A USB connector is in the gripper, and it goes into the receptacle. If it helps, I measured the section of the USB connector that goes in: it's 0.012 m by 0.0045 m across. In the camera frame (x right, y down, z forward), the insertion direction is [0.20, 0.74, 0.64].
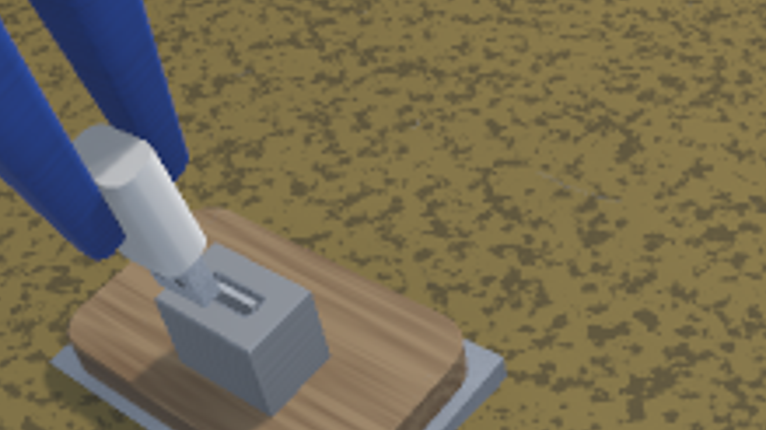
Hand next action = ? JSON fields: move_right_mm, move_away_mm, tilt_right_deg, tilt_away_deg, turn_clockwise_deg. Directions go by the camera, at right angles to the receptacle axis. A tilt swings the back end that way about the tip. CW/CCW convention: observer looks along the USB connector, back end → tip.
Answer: {"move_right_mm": 6.2, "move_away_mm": 1.9, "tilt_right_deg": 7, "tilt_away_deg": 4, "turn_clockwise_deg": 2}
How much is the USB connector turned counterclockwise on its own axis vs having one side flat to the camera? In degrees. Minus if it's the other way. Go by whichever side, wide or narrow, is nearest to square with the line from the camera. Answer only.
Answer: +24
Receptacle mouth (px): (230, 294)
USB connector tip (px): (189, 287)
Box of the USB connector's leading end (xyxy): [157, 265, 222, 309]
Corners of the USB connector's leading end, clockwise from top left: (173, 265), (222, 290), (206, 309), (157, 284)
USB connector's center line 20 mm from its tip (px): (144, 216)
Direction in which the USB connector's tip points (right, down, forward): [0.29, 0.65, 0.70]
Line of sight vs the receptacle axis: 45 degrees
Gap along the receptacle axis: 7.0 mm
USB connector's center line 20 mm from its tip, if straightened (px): (157, 204)
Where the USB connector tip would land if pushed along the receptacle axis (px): (200, 313)
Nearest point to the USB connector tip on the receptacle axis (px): (220, 267)
